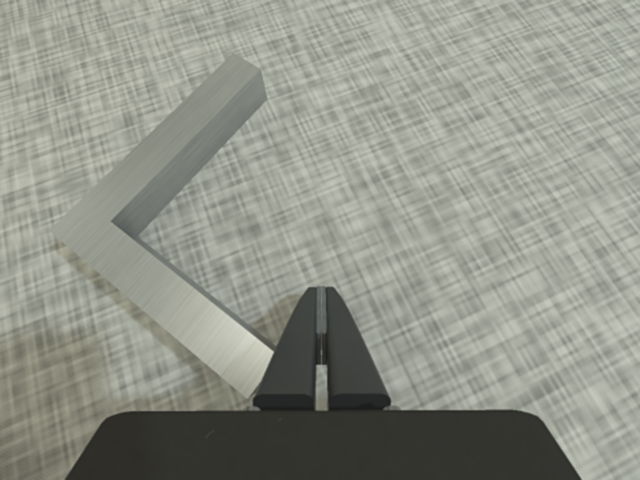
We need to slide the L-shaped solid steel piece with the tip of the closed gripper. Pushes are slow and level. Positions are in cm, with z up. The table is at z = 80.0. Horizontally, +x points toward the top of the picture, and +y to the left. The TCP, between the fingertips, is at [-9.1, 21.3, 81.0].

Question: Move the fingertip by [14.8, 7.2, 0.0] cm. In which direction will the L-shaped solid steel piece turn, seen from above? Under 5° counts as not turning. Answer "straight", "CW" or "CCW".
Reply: CCW
